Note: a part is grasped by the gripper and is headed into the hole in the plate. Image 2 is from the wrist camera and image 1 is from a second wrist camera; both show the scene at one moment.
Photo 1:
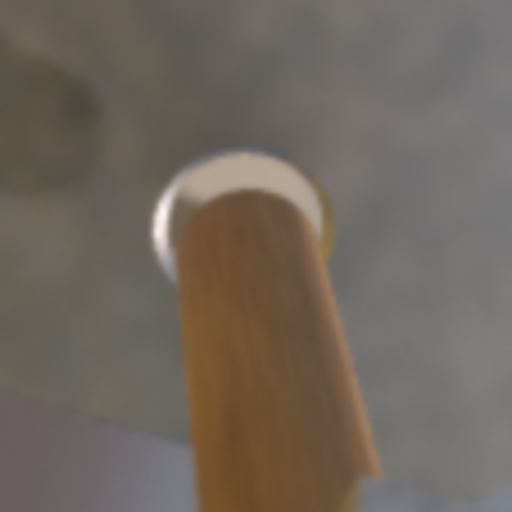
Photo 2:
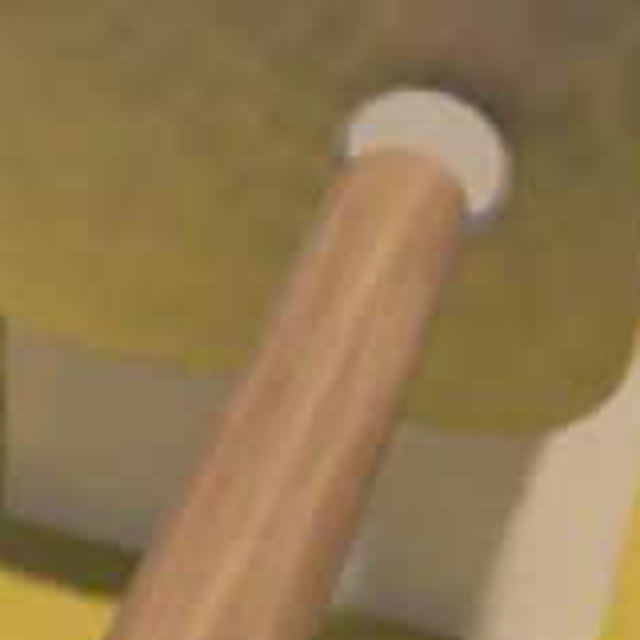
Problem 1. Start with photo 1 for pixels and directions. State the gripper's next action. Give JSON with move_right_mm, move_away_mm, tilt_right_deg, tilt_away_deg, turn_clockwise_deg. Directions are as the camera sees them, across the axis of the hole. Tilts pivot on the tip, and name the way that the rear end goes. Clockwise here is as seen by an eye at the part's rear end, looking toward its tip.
{"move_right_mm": 0.1, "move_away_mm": 0.3, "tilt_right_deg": 0, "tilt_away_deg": 0, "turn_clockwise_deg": 0}
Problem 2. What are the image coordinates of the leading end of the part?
[247, 257]
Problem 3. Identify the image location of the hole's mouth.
[244, 231]
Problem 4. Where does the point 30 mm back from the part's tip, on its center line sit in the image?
[280, 440]
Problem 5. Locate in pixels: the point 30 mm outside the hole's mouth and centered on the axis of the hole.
[277, 398]
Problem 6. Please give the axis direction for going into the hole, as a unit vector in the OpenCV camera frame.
[-0.07, -0.30, 0.95]
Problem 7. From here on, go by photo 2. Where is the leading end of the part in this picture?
[397, 211]
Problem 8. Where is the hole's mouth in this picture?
[419, 167]
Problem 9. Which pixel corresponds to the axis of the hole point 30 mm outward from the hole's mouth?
[316, 396]
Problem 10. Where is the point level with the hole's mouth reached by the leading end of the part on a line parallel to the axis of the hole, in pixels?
[416, 170]
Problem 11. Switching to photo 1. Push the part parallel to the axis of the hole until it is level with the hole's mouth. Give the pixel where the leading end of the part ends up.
[242, 227]
